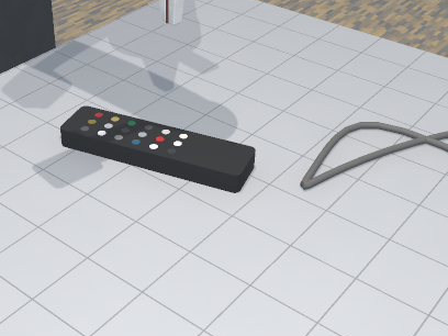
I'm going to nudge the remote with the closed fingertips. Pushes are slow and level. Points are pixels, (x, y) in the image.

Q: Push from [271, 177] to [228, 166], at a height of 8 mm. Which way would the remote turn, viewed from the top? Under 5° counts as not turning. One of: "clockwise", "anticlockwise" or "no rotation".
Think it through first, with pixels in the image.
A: In the image, it goes mostly left.
The center of mass is at [155, 146].
The push's line passes through the center of mass.
Pushing left, through the center of mass, slides it with almost no turn.
Answer: no rotation
